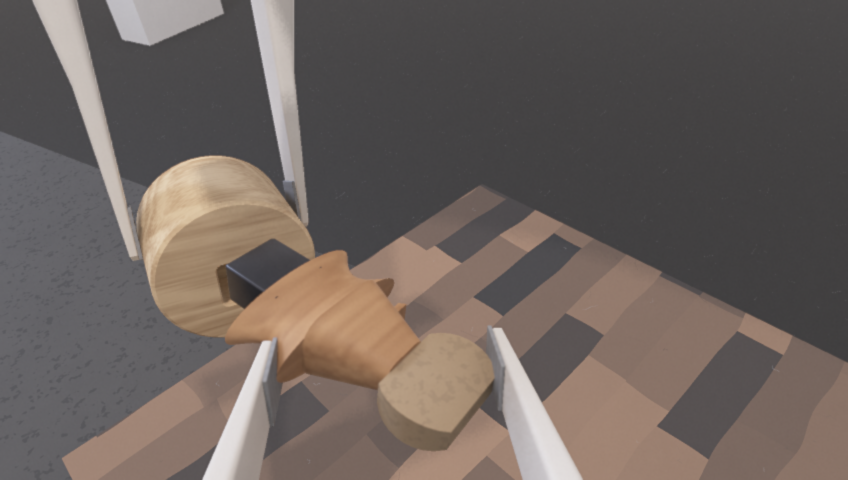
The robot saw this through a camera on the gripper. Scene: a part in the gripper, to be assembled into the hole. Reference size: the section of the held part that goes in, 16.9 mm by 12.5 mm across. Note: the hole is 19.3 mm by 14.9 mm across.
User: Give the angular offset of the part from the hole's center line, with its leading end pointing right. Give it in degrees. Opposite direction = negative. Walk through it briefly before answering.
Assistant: Leading end at (251, 267)
50 mm back along its center line: (393, 359)
If it were straight, that would be at (313, 387)
The difference has a component of 87.5 px right
At about 4.49 px/mm, that's 87.5 / 4.49 = 19.5 mm
Its back end leans asin(19.5 / 50) = 23° that way, so its leading end points left
Answer: -23

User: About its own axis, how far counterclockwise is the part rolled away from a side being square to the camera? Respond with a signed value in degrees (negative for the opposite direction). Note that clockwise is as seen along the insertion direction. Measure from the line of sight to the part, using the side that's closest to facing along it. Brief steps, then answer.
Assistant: Across its leading end, its midline runs from (227, 281) to (273, 254)
Square to the camera, that would run from (233, 291) to (268, 243)
So it's rolled about 36° clockwise
Answer: -36

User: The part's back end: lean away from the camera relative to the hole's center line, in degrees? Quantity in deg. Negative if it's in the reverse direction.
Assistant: 14

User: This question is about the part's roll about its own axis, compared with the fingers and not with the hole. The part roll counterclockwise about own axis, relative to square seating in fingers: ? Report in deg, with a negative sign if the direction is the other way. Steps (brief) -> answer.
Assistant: Across its leading end, its midline runs from (227, 281) to (273, 254)
Square in the fingers, that would run from (228, 285) to (272, 251)
So it's rolled about 9° clockwise
Answer: -9

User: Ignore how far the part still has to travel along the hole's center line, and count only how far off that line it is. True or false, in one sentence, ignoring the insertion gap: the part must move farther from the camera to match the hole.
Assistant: True, it must move farther from the camera.

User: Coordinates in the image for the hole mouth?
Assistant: (252, 279)

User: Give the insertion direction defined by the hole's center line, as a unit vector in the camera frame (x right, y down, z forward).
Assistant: [-0.49, -0.49, 0.72]

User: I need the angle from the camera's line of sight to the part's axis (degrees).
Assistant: 53

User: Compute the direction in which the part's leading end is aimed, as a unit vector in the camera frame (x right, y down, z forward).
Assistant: [-0.81, -0.43, 0.40]

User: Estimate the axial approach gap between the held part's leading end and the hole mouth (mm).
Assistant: 13.8

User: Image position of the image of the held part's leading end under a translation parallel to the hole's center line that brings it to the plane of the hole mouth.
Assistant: (238, 243)

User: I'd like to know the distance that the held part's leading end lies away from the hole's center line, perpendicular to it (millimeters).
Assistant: 13.7
